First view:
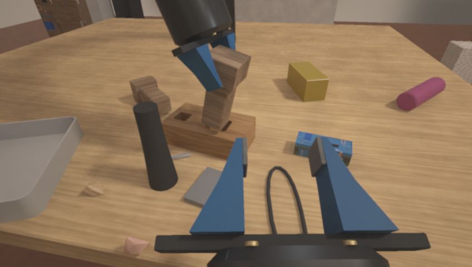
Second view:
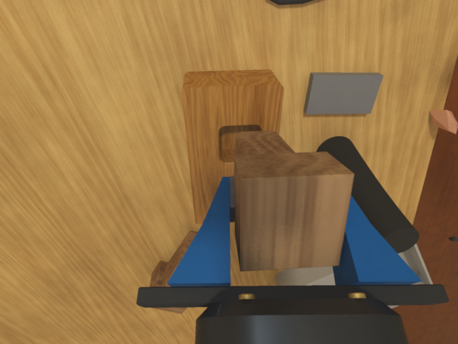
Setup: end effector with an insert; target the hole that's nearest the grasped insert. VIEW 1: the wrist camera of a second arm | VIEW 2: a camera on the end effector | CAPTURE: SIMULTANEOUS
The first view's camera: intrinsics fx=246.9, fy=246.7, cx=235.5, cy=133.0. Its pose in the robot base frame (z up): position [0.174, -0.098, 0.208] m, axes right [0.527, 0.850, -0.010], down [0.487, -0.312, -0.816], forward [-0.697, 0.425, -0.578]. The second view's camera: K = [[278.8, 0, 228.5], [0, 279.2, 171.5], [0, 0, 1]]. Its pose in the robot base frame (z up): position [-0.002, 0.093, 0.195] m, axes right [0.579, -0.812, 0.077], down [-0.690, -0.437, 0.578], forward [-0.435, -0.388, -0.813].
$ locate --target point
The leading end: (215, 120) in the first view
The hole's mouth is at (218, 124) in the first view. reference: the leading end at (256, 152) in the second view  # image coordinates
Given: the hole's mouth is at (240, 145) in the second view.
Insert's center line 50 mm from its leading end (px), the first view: (221, 85)
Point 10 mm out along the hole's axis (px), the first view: (218, 117)
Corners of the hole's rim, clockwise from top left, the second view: (218, 127), (262, 125), (259, 161), (219, 163)
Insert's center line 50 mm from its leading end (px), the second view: (273, 185)
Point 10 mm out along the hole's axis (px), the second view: (241, 152)
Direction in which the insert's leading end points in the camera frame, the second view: [-0.07, -0.38, 0.92]
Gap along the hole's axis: 11.2 mm
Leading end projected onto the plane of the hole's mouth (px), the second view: (254, 143)
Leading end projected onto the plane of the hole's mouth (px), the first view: (215, 128)
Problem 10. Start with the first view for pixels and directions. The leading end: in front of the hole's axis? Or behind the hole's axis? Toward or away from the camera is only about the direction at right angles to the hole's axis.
In front
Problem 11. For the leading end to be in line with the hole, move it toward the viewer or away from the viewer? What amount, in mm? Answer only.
Away, 8.6 mm
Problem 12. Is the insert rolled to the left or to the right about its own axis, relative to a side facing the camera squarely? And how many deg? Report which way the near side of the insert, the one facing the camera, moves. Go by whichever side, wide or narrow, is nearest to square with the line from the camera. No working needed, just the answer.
Left, 20 deg
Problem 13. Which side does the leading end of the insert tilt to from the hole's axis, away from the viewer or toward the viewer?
Away
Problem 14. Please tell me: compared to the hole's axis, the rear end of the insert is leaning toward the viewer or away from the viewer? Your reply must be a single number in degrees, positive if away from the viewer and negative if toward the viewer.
-6
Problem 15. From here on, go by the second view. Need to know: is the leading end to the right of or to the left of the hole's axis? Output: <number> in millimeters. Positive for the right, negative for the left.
9.3
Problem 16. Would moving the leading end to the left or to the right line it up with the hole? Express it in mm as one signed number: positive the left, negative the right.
9.3
